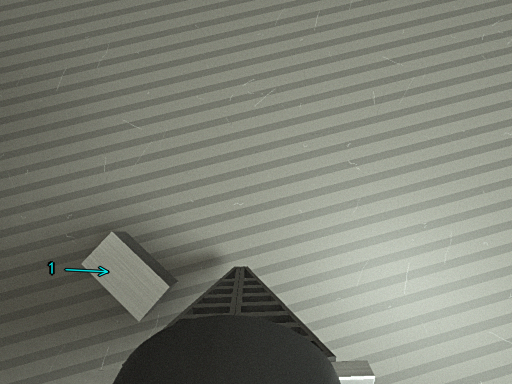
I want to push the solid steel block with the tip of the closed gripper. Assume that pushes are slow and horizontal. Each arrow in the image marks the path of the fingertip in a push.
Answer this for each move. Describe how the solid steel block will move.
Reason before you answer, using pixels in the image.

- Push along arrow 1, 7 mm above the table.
Center of mass: (131, 272)
Path: (65, 269) to (107, 271)
The line of the push goes through the center of mass.
The fingertip meets that side 52° from head-on, so it slides along it, and the force ends up left of the center of mass.
That turns it clockwise.
Answer: It slides, and turns clockwise by about 10° (seen from above).
